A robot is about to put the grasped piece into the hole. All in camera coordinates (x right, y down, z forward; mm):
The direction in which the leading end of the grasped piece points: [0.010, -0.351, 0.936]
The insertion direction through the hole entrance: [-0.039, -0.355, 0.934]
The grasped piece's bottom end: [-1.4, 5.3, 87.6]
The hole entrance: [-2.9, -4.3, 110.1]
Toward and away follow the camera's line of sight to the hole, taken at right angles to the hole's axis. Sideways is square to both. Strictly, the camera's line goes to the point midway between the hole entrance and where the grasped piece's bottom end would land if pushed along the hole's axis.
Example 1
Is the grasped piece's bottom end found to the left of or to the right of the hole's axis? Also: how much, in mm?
0 mm
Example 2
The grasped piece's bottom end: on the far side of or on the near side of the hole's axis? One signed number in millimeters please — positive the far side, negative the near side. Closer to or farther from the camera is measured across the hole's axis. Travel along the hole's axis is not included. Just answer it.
+1
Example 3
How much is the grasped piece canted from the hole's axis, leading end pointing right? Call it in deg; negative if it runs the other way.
+2.8
